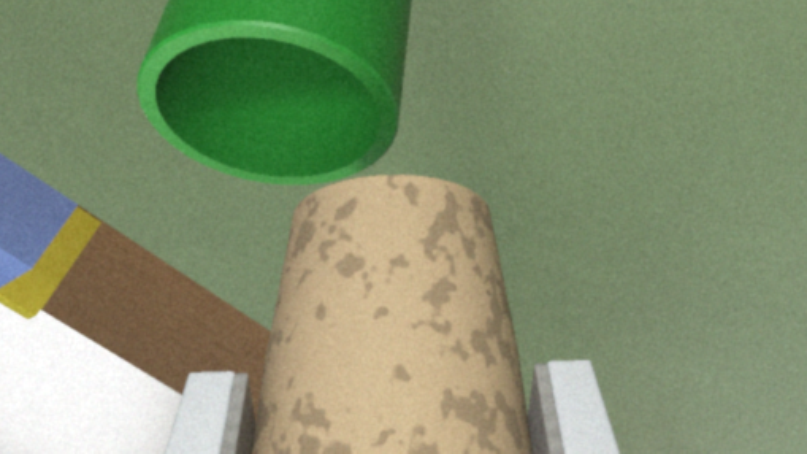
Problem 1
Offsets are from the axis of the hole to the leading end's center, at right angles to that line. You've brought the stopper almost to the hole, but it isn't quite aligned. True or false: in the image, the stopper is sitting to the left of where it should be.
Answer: False

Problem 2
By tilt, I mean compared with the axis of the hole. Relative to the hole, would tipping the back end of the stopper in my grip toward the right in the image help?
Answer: No

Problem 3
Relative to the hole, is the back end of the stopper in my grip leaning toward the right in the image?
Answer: Yes

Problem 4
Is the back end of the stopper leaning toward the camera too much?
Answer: No

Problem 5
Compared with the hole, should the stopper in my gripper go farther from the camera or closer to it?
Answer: It should go closer to the camera.
